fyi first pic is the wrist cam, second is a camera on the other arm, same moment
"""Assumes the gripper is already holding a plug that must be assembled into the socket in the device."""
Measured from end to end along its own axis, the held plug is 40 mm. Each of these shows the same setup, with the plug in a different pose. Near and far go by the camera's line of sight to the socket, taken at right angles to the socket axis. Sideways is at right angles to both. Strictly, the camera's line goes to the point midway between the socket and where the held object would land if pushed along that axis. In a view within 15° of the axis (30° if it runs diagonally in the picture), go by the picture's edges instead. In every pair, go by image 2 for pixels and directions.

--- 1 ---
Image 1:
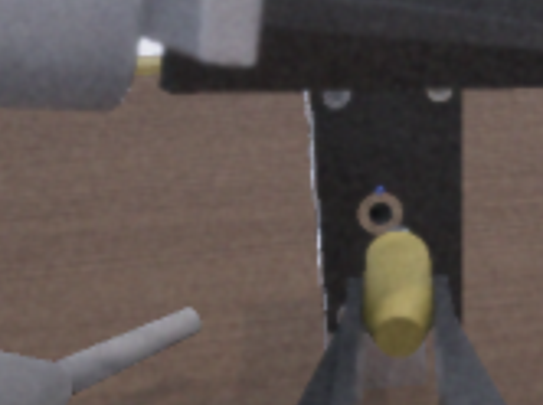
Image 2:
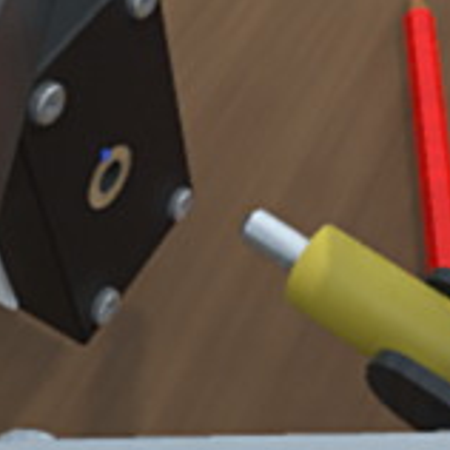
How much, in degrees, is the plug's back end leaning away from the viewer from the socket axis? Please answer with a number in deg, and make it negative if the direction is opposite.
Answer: -1
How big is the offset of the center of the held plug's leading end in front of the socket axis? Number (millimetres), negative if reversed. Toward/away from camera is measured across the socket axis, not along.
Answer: 3.1
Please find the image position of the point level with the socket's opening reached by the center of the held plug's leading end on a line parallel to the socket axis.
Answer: (110,155)
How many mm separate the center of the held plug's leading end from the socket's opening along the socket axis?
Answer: 25.2 mm

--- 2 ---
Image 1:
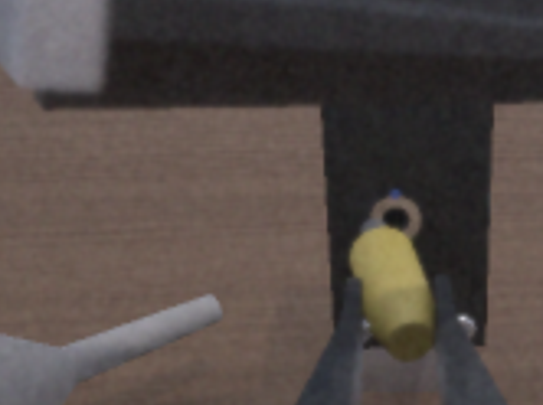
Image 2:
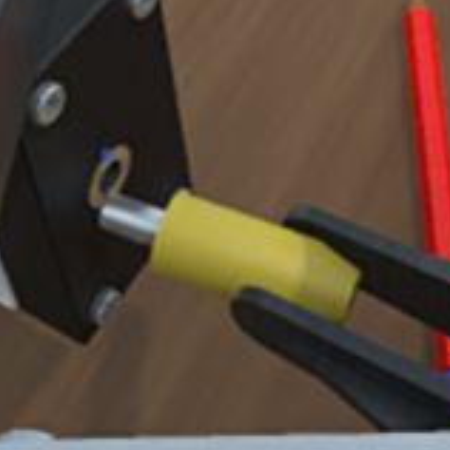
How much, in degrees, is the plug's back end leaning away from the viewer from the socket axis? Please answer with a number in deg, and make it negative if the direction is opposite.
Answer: 8
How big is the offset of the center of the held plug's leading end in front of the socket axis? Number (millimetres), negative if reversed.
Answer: 1.0
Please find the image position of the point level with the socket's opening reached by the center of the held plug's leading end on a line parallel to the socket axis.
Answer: (93,203)
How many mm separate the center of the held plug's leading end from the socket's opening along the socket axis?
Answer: 2.0 mm
